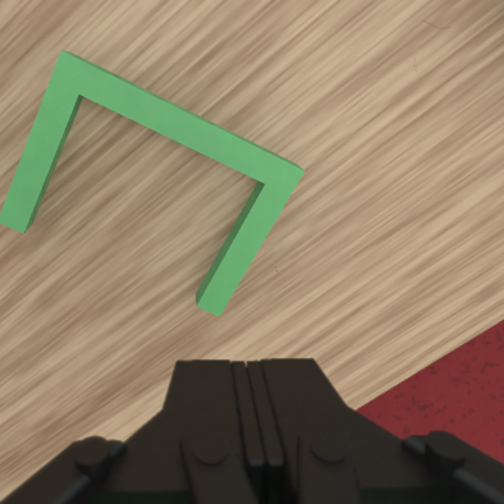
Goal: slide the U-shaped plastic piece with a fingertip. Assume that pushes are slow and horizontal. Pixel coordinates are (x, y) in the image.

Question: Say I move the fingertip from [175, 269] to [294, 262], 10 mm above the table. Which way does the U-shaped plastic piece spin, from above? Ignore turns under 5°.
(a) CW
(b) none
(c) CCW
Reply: c
